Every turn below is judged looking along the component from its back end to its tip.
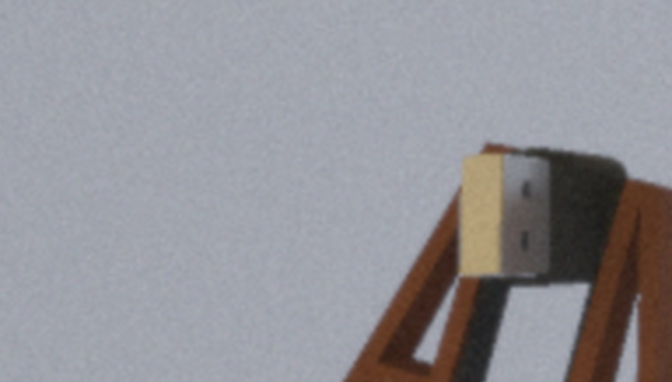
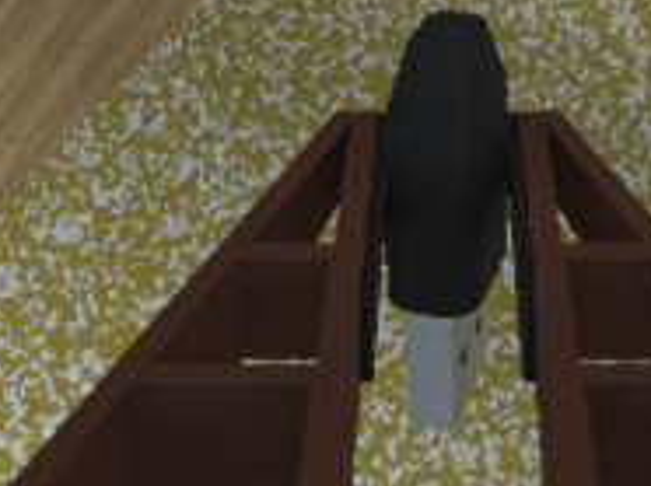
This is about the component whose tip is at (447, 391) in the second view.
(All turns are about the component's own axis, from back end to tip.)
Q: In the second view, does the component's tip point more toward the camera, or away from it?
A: Away
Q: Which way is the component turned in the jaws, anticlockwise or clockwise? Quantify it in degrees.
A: 16° clockwise
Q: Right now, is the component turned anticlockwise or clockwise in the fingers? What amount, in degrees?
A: 16° clockwise
